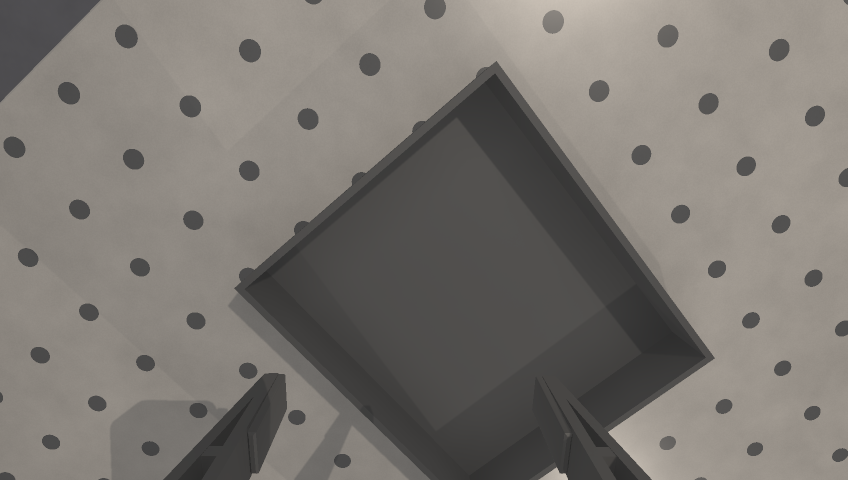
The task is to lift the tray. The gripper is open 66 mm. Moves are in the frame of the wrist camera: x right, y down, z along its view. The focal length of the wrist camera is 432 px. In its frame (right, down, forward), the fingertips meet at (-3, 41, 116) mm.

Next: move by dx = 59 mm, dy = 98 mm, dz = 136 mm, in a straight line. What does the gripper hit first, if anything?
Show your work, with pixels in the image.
Path of the gripper's tip: (411, 391) to (519, 478)
Height above the table: 158 mm to 53 mm
Nothing is in the way.
Answer: Nothing
